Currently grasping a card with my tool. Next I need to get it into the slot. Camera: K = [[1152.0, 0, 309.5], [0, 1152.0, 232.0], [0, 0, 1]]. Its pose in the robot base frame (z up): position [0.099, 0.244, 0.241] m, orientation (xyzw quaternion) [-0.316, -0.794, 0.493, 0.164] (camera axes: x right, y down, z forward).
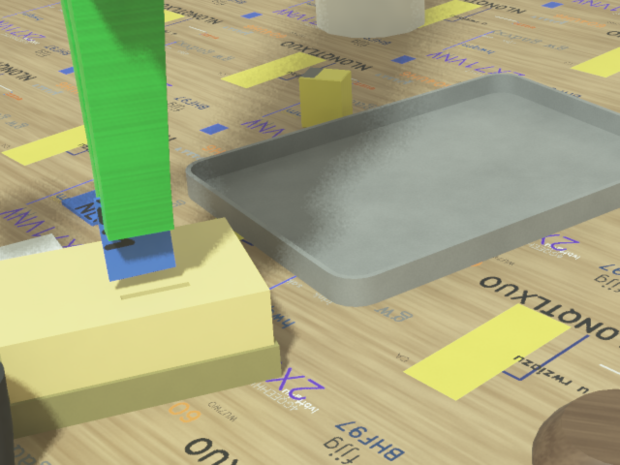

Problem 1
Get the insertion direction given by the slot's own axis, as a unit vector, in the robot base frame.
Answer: [0.00, 0.00, -1.00]
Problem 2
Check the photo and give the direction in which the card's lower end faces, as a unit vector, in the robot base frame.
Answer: [-0.02, 0.03, -1.00]
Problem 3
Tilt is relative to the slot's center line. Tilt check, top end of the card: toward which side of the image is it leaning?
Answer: Left
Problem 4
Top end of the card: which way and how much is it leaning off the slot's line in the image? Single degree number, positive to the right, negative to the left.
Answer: -2°
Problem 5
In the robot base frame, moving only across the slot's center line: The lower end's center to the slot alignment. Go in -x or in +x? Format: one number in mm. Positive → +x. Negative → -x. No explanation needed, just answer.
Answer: -1.4
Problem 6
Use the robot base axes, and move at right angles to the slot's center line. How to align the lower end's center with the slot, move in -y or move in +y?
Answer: +y
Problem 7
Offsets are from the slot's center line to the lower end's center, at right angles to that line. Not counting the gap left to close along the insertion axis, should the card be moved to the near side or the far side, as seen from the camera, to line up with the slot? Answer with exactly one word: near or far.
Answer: near
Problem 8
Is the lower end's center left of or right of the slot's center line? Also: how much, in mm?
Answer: 3.7 mm left
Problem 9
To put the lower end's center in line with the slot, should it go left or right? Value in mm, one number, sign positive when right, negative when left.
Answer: 3.7
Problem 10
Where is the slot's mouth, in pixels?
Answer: [155, 290]
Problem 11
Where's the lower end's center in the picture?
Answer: [142, 273]
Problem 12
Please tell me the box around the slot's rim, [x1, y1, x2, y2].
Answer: [119, 281, 190, 300]
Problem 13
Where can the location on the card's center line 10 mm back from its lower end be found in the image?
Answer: [138, 248]
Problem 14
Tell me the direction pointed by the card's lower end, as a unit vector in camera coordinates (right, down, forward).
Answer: [0.09, 0.89, 0.45]
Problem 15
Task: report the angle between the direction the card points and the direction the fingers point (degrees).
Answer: 3
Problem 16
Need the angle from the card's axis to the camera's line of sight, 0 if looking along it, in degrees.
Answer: 62
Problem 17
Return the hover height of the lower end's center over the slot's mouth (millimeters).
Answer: 5.9
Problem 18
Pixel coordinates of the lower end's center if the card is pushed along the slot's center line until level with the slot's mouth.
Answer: [144, 287]
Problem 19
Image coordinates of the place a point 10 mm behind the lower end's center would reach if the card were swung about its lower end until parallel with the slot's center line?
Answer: [139, 248]
